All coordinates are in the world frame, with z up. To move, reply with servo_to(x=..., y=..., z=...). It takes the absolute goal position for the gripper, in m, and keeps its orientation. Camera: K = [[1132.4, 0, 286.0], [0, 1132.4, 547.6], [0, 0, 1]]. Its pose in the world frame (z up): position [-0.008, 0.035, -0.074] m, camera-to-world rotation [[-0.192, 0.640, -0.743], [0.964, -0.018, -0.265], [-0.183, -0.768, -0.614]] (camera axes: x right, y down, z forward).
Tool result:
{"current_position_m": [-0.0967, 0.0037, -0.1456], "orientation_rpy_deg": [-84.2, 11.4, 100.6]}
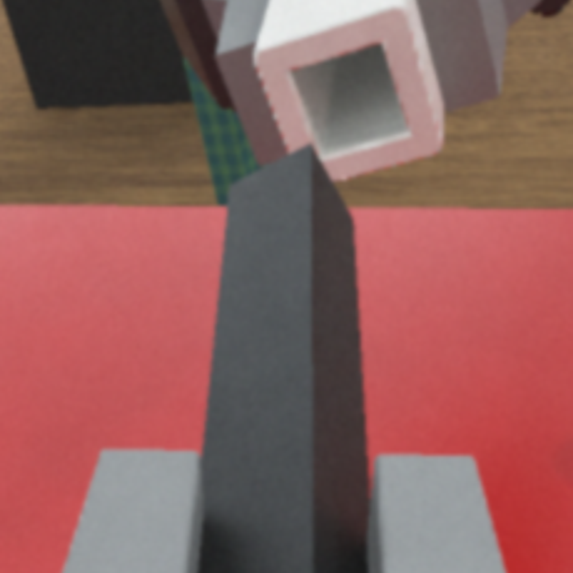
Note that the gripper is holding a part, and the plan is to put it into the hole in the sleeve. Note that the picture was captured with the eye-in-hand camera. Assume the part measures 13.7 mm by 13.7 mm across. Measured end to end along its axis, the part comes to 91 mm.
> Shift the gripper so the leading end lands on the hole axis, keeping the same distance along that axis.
servo_to(x=-0.0971, y=0.0103, z=-0.1454)
